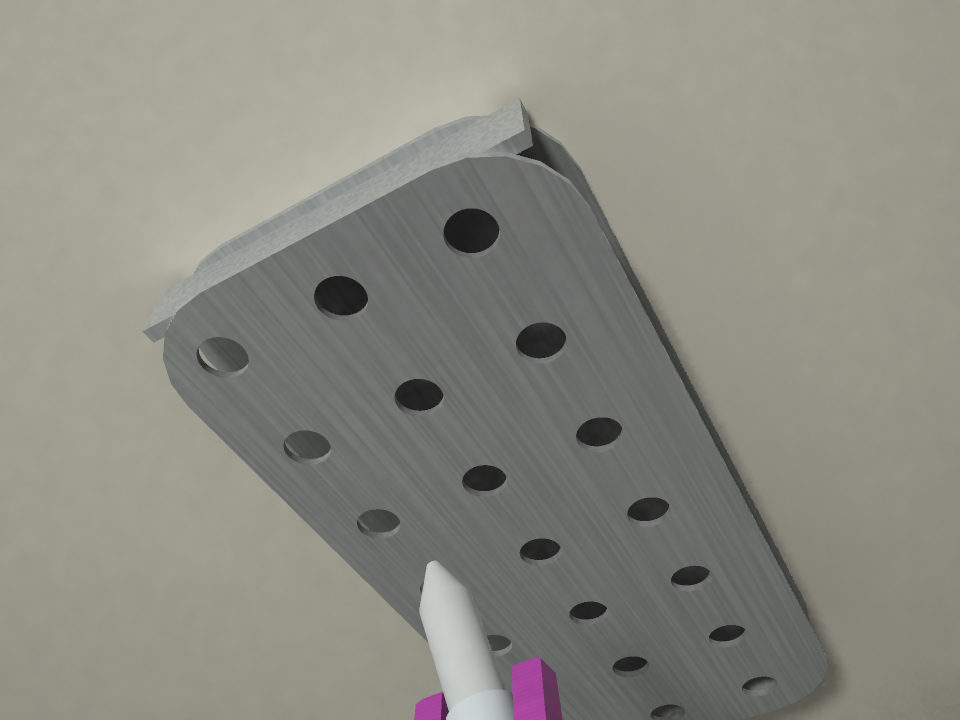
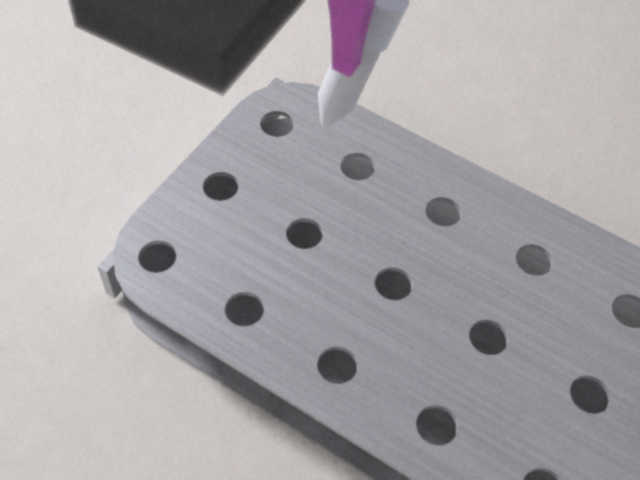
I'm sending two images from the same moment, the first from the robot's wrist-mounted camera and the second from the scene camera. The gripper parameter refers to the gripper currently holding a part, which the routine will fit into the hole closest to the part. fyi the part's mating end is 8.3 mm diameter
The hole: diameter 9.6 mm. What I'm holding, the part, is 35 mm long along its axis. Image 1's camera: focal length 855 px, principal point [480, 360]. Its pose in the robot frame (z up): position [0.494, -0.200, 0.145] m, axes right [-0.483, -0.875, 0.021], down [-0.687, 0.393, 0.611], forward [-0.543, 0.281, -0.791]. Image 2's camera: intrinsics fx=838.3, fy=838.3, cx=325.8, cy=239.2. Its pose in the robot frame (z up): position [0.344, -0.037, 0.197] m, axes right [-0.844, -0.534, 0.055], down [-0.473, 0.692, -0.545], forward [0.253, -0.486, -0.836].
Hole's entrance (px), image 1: [419, 397]
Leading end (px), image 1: [433, 565]
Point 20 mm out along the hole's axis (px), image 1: [415, 471]
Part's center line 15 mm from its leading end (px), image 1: [460, 647]
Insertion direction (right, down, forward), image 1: [-0.02, -0.61, 0.79]
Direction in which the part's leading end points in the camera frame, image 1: [-0.30, -0.62, 0.73]
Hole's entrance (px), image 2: [304, 233]
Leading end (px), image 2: [325, 124]
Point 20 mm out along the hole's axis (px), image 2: [307, 187]
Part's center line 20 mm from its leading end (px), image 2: [357, 54]
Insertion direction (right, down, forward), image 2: [-0.06, 0.55, 0.84]
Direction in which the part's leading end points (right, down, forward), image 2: [-0.32, 0.60, 0.74]
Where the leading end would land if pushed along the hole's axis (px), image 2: [316, 228]
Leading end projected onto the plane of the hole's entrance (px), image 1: [437, 397]

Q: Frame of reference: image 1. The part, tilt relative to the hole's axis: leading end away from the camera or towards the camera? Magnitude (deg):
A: 1 degree towards

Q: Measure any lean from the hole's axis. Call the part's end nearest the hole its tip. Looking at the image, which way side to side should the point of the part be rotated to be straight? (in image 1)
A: Right

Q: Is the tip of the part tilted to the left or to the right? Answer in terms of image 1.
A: The tip is tilted to the left.

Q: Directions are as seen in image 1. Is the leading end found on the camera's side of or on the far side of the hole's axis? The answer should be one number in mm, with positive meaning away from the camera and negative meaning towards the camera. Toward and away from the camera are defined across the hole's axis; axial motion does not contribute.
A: 0
